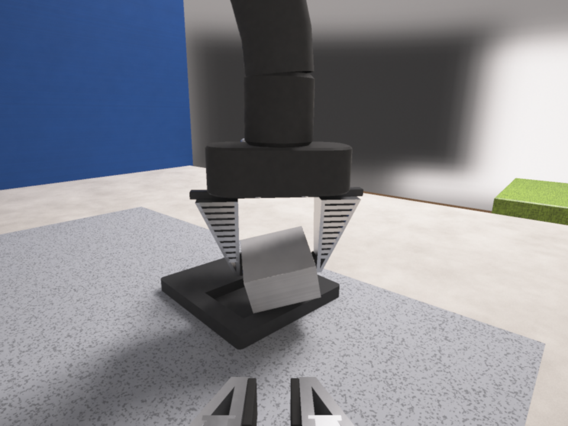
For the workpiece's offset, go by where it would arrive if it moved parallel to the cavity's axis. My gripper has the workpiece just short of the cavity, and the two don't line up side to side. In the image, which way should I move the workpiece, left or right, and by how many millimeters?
Left, 27.8 mm
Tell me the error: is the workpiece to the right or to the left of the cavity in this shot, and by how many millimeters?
To the right, 27.8 millimeters
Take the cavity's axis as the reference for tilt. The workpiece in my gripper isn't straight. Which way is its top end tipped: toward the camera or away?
Toward the camera.
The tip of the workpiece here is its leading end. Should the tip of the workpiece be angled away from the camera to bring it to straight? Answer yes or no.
no
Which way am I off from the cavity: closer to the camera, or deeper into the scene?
Closer to the camera.
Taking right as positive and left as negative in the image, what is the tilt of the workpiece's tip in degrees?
11.1°
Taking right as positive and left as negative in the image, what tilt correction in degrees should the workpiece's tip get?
-11.1°
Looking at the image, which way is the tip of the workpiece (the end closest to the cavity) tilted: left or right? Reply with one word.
right
